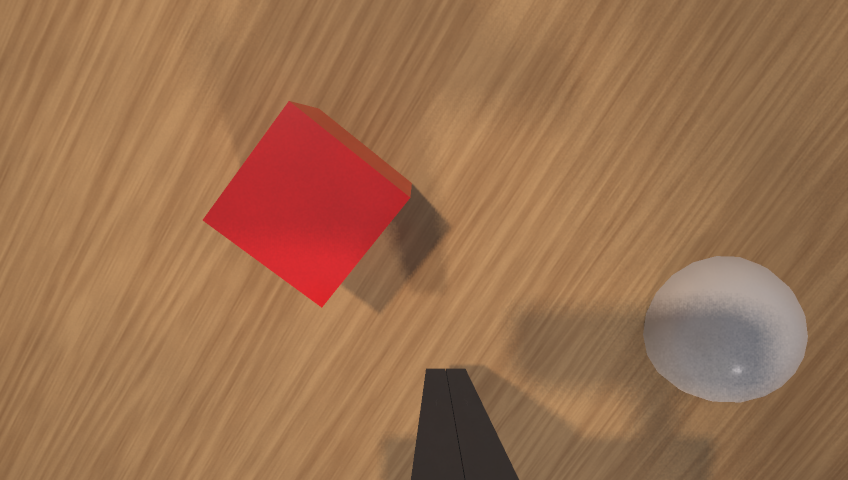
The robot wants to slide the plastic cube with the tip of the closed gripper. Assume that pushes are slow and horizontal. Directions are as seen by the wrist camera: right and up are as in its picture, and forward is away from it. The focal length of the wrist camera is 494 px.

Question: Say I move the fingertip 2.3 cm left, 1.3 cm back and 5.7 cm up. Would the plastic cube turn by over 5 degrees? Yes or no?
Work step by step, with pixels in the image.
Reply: The push goes from [445, 375] to [372, 203].
In the image, it goes mostly up.
The center of mass is at [320, 199].
The push's line passes right of the center of mass.
Pushing up, right of the center of mass, turns it counterclockwise.
Answer: Yes

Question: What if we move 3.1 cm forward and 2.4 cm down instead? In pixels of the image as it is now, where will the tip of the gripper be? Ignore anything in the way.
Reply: [442, 415]

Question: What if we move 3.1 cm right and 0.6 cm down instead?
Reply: [537, 394]

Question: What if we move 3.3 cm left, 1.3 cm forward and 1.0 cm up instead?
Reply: [352, 337]

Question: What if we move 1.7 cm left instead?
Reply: [395, 375]
